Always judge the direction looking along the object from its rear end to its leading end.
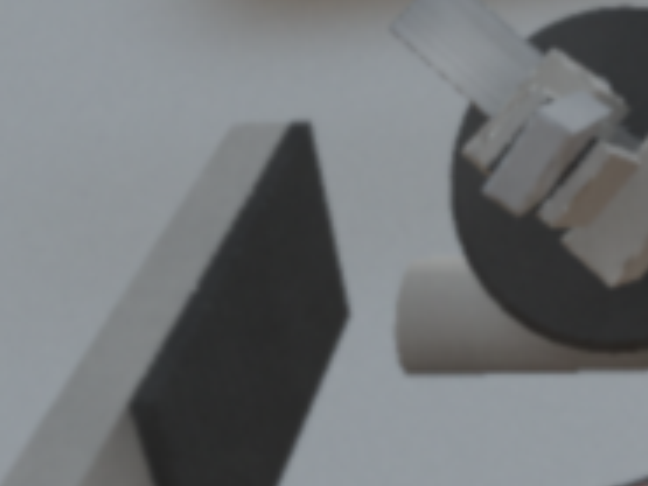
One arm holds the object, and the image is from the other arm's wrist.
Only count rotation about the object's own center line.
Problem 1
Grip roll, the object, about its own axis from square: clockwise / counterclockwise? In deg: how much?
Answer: clockwise, 6°
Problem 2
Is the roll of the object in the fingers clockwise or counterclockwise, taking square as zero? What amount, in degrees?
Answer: clockwise, 6°
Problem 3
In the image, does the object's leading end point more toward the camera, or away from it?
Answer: toward
